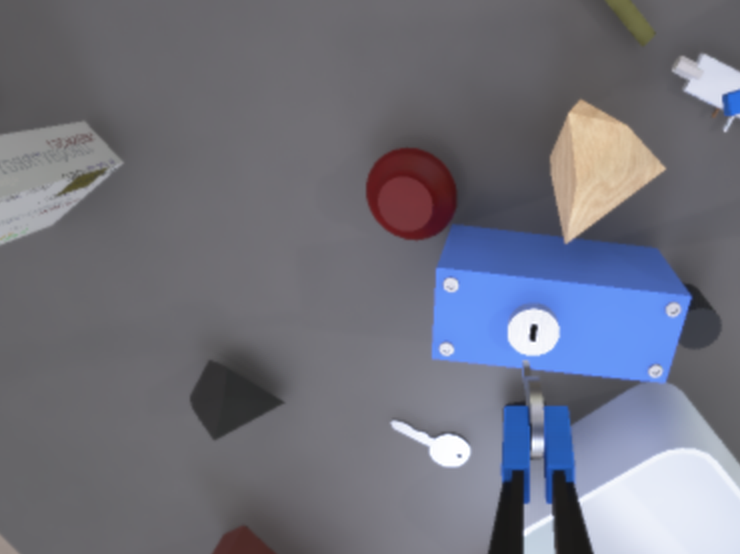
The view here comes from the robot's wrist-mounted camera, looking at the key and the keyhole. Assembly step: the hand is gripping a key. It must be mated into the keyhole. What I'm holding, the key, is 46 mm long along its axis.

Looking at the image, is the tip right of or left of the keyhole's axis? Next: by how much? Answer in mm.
Left, 3.4 mm

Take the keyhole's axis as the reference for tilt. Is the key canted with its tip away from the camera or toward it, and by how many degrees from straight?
Tip away from the camera, 6.0°

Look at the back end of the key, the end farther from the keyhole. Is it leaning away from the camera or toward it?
Toward it

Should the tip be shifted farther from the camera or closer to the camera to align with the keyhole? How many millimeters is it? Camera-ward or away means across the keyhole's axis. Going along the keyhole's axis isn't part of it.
Closer, 1.1 mm

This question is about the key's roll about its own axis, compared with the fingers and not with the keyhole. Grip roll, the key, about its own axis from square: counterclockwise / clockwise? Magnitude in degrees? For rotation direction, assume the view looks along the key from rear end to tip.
Unclear from this view: probably between 22.0 degrees clockwise and 8.0 degrees counterclockwise. I'd look again from closer, or from another side.

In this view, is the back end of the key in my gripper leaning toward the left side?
No

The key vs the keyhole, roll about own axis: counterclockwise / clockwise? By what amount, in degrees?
Hard to tell from this view: probably between 2.0 degrees clockwise and 27.0 degrees counterclockwise. I'd look again from closer, or from another side.
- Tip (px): [524, 363]
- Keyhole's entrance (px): [533, 332]
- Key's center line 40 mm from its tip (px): [535, 425]
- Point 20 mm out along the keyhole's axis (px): [535, 360]
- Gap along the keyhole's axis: 19.3 mm
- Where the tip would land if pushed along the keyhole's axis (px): [524, 336]
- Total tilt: 6.9 degrees
